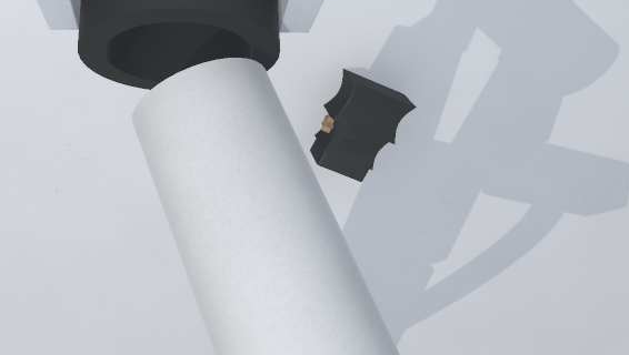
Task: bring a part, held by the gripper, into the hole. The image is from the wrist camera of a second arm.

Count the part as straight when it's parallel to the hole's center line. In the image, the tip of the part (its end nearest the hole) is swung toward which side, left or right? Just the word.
left

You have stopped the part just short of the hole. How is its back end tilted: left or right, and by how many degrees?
Right, 20°

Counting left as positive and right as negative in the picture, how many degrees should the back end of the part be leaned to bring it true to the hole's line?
20°

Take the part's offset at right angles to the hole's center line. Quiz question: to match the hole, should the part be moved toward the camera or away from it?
Toward it

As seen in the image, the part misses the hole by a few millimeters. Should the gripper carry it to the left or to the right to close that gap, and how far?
To the left, 5 mm

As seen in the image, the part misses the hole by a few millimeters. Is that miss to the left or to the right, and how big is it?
To the right, 5 mm

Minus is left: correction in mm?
-5 mm

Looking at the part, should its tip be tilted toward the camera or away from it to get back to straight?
toward

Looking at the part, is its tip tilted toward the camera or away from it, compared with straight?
away
